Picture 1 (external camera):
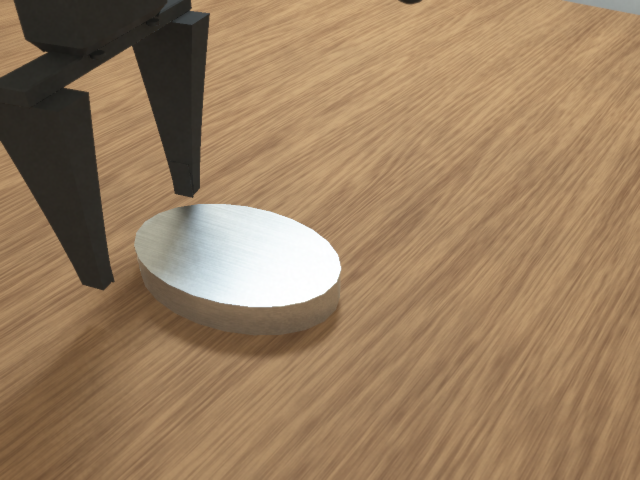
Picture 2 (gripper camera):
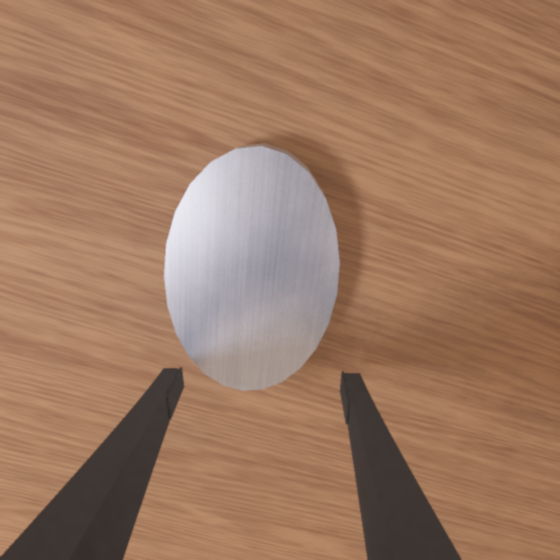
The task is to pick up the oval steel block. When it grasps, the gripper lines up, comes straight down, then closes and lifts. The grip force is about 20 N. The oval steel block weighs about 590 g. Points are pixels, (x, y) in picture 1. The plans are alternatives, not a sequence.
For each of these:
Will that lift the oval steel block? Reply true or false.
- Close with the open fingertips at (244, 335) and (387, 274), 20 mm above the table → false
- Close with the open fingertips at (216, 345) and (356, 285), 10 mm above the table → false
